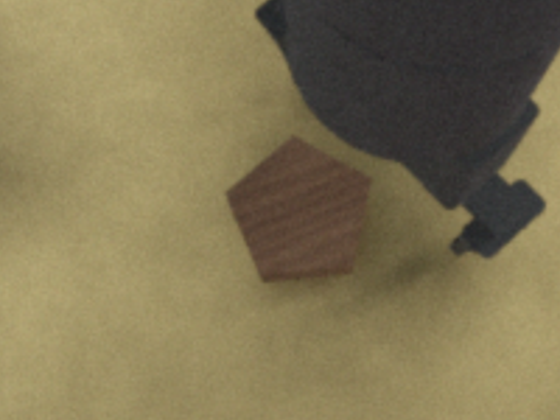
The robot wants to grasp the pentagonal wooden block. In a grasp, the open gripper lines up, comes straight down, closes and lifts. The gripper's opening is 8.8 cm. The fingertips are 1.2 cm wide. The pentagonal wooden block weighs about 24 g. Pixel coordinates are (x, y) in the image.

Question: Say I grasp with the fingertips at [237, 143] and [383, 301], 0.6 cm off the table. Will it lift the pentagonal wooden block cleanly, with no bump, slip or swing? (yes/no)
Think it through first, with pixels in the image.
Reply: Way in: clear.
The fingers overlap it by 1.2 cm from their tips.
Width at the pads: 5.4 cm
Once gripped, the pads press on it head-on.
Weight: about 24 g
Center of mass: [301, 214], 0.3 cm horizontally from the middle of where it's gripped
The pads can hold that.
Answer: yes
